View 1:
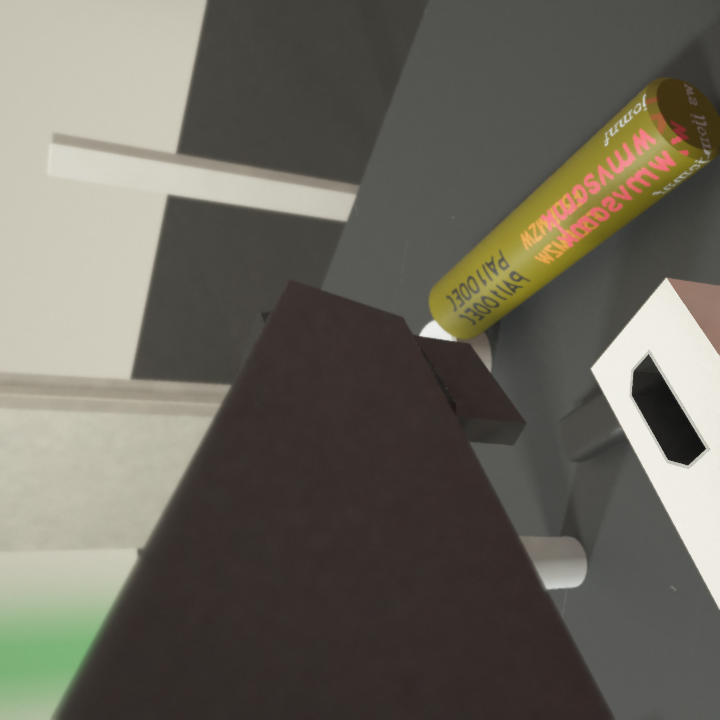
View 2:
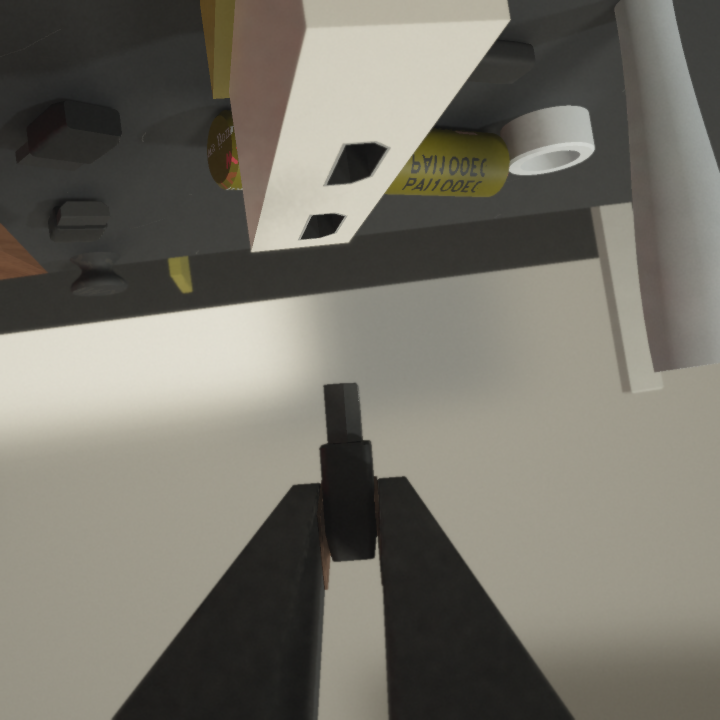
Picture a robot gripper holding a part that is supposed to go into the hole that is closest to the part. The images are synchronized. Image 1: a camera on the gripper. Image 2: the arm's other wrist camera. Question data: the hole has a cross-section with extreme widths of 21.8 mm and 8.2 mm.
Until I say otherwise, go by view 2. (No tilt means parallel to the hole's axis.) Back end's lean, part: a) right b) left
b
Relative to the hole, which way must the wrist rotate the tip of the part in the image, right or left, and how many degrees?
Left, 4 degrees
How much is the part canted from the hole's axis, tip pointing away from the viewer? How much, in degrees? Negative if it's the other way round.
1
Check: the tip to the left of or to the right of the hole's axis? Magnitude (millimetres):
Left, 0.9 mm
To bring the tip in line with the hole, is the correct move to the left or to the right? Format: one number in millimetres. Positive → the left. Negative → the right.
-0.9
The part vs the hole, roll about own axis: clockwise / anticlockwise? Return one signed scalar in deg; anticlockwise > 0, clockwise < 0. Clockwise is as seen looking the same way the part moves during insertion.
13
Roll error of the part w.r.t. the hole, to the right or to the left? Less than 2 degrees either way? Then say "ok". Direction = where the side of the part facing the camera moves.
Left
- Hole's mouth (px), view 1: (662, 413)
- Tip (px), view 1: (487, 399)
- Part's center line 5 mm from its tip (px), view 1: (462, 396)
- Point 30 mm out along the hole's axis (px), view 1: (526, 405)
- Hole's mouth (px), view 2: (322, 226)
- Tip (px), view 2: (342, 385)
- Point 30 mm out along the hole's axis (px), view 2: (340, 351)
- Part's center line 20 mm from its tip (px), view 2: (348, 471)
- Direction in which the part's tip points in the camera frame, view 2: [-0.08, -0.99, 0.08]
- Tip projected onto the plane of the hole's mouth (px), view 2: (319, 226)
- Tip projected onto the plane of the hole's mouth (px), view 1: (664, 409)
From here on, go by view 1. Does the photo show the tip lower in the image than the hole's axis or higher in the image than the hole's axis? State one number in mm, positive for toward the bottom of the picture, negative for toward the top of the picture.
-0.7
